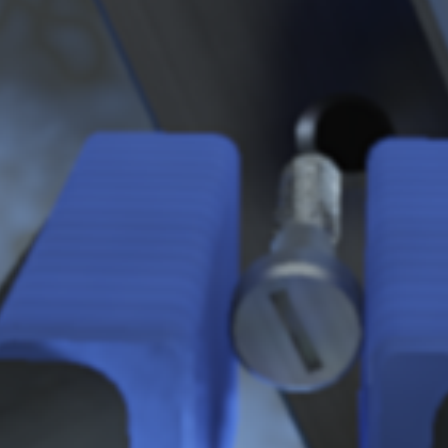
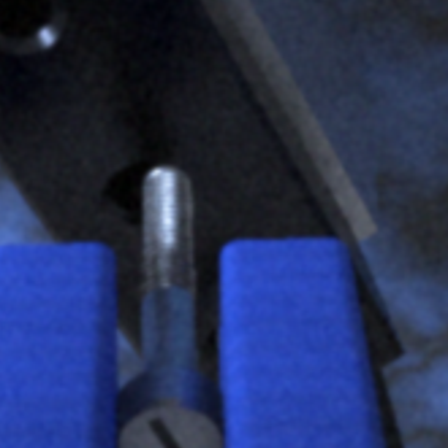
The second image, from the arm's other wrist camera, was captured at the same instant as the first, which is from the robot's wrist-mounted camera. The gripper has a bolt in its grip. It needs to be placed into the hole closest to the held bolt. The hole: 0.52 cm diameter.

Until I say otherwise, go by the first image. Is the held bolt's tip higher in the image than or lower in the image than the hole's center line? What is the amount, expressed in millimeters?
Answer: 2.4 mm lower

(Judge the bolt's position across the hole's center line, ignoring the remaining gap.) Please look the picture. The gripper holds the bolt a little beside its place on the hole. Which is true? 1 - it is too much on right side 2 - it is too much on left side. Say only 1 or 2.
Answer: 2

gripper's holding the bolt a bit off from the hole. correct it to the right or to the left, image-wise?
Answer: to the right

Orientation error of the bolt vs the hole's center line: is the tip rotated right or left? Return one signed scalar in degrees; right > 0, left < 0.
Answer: -10

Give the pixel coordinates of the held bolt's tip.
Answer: [310, 181]

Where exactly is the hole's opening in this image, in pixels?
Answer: [346, 141]

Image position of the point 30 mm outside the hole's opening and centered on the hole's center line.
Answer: [233, 319]

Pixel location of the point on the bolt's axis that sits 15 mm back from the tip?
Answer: [302, 269]

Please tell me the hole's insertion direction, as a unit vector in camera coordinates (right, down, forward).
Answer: [0.23, -0.39, 0.89]

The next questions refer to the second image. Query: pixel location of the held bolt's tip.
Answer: [167, 184]

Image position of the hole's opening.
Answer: [139, 193]

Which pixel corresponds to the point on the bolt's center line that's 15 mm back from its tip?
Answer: [169, 334]

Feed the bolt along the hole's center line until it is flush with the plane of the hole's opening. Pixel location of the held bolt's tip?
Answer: [163, 168]

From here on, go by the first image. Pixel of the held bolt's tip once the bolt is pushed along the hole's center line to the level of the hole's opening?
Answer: [316, 172]

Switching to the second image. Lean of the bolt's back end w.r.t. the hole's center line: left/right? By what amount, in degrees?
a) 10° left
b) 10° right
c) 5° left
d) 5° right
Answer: a

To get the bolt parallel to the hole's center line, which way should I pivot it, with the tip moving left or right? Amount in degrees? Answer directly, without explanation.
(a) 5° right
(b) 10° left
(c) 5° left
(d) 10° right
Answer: b
